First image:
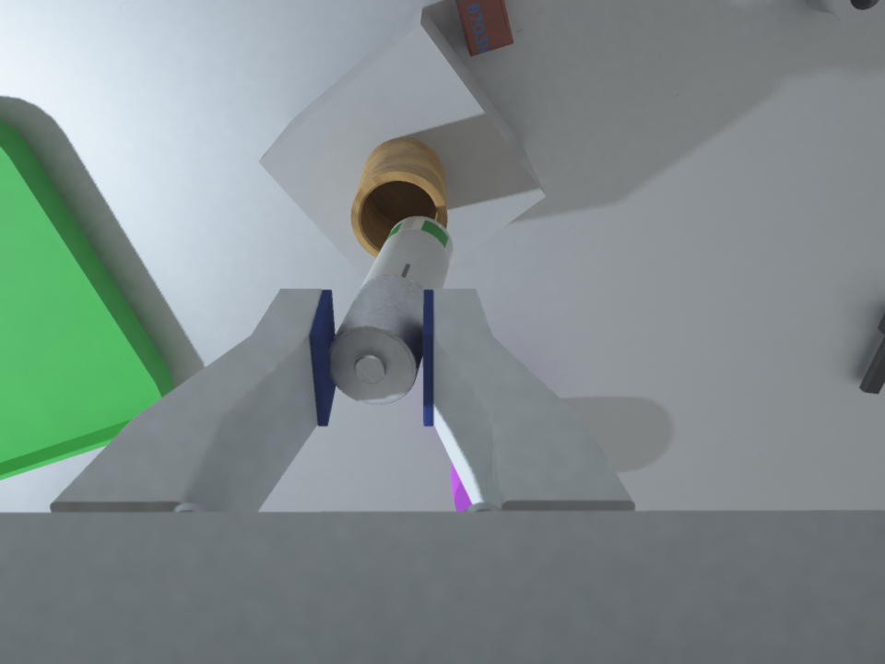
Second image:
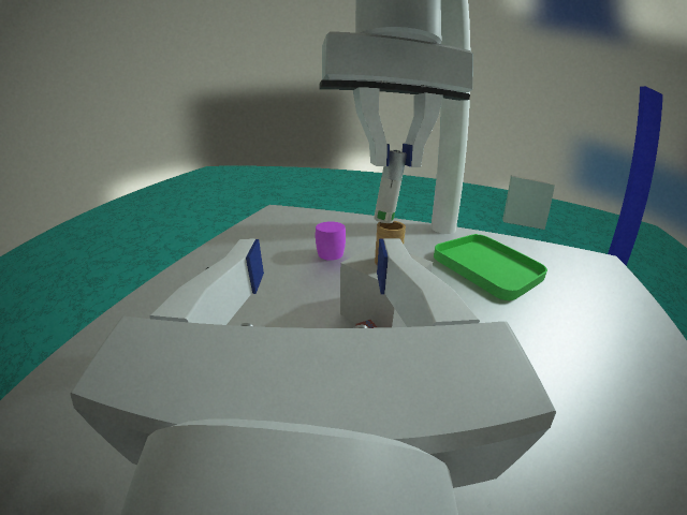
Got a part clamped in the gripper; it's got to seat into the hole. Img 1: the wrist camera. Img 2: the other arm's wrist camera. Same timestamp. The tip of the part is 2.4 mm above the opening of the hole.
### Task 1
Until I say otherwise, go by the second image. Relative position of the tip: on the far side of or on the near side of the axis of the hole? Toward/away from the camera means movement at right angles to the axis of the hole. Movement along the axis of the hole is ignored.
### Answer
Far side
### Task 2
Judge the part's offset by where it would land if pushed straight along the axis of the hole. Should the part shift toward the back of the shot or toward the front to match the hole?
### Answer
Toward the front
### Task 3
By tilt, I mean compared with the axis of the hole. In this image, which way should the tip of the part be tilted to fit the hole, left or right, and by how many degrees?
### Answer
Right, 7 degrees
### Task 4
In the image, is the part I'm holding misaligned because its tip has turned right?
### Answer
No
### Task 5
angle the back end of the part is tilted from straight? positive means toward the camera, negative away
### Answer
-2°
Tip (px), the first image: [420, 247]
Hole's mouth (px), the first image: [399, 219]
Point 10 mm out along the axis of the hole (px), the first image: [397, 231]
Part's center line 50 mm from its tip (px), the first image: [385, 331]
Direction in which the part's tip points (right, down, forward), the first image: [0.13, -0.47, 0.87]
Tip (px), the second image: [383, 220]
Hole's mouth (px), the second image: [391, 225]
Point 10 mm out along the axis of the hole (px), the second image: [392, 214]
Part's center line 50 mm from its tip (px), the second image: [393, 167]
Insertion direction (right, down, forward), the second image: [-0.01, 0.89, 0.46]
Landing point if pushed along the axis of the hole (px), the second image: [383, 222]
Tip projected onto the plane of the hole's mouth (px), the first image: [420, 244]
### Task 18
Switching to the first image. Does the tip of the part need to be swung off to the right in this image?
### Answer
No.
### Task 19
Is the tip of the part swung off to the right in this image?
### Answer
Yes.
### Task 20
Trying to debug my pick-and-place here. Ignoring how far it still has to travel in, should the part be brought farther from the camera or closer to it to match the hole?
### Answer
Closer
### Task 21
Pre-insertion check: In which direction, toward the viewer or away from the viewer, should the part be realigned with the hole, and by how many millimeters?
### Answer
Toward the viewer, 6.7 mm
